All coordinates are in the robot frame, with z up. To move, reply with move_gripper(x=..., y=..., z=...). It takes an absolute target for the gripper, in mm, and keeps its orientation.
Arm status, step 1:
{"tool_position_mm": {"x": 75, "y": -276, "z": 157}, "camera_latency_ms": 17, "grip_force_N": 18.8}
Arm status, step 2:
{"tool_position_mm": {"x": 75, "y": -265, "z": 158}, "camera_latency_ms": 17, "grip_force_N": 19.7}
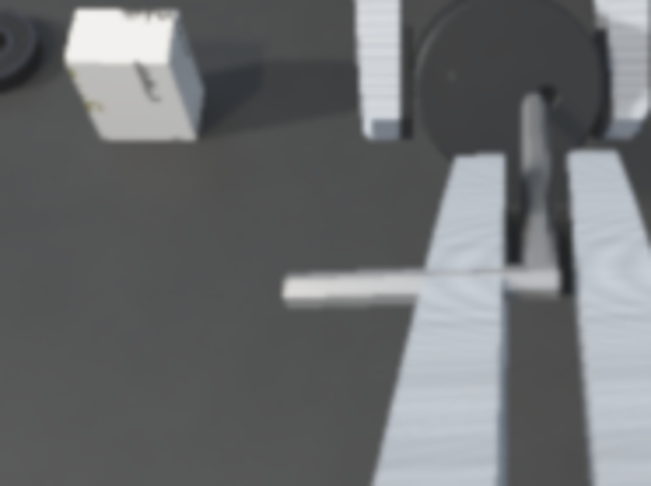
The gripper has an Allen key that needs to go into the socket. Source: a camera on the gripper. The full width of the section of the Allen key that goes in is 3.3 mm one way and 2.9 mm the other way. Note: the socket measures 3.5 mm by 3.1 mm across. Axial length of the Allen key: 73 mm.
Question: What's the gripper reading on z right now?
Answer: 158 mm
